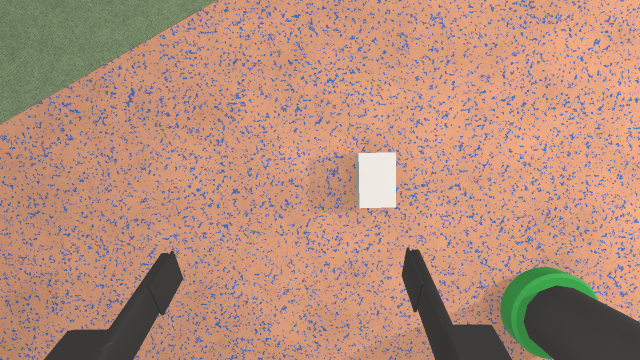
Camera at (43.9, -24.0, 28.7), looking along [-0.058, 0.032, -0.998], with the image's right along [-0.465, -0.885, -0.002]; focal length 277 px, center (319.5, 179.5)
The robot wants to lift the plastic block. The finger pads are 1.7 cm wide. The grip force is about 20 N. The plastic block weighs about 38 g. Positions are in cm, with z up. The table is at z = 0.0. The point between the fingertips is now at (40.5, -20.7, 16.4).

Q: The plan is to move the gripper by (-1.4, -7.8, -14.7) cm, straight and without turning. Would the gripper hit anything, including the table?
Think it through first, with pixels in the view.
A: Path of the gripper's tip: (291, 263) to (384, 183)
Height above the table: 16.4 cm to 1.8 cm
Nothing is in the way.
Answer: No.
